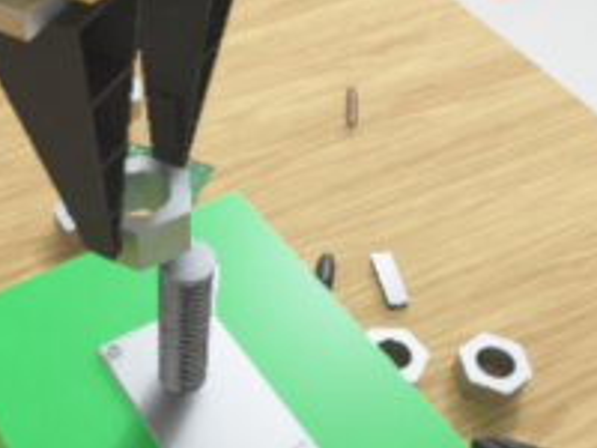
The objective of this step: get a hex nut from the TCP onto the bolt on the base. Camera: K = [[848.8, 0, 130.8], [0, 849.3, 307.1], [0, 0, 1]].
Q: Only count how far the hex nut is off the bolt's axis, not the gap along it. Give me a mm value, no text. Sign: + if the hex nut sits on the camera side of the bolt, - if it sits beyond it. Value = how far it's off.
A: -6

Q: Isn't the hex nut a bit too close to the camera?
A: No

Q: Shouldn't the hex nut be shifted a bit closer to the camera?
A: Yes

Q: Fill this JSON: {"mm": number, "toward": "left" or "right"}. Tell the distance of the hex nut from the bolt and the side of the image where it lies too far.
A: {"mm": 15, "toward": "left"}

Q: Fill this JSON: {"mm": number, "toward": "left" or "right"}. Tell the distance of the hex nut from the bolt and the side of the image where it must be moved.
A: {"mm": 15, "toward": "right"}

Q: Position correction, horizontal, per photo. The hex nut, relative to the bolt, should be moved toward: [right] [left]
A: Right

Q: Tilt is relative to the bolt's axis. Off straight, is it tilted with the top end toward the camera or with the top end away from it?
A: Top away

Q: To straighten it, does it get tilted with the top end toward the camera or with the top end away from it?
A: Top toward

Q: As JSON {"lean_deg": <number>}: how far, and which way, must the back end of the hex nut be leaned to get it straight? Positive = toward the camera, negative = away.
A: {"lean_deg": 4}
